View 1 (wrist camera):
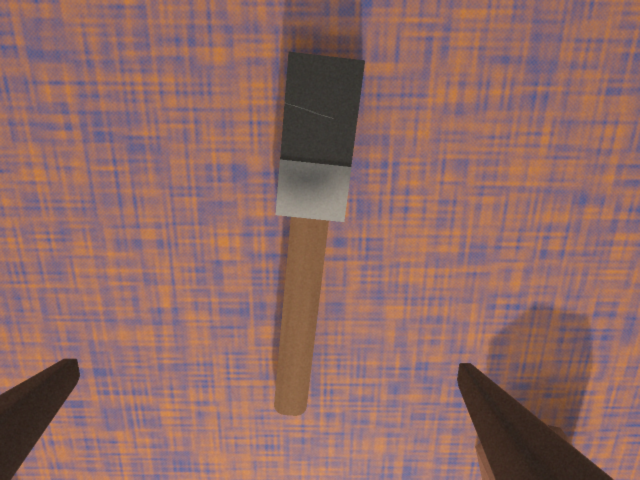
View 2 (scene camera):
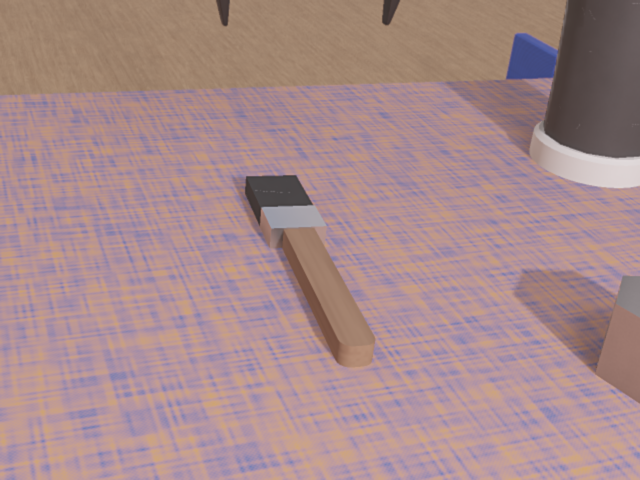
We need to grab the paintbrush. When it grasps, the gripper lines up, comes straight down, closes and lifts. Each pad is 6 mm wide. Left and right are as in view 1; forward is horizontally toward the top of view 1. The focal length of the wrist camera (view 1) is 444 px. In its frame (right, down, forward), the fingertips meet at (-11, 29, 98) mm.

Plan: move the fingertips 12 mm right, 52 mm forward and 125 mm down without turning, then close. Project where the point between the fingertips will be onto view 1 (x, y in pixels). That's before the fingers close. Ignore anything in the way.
(319, 104)

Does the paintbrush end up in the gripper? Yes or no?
Yes

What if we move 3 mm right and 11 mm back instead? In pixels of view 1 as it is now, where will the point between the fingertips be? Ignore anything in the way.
(283, 411)

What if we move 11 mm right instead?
(320, 369)

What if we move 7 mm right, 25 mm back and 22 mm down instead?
(305, 398)
